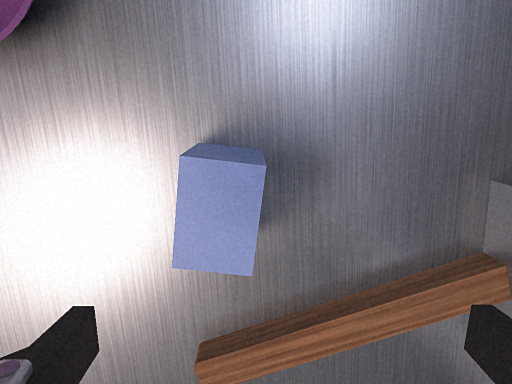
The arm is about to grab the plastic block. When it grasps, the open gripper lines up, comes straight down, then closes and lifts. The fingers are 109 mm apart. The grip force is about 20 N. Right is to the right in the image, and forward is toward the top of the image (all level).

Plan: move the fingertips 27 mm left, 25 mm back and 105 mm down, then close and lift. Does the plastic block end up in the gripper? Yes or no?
No

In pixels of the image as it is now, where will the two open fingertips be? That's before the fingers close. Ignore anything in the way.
(132, 256) and (311, 256)

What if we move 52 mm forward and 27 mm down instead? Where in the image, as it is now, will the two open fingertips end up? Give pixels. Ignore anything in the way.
(115, 141) and (440, 142)
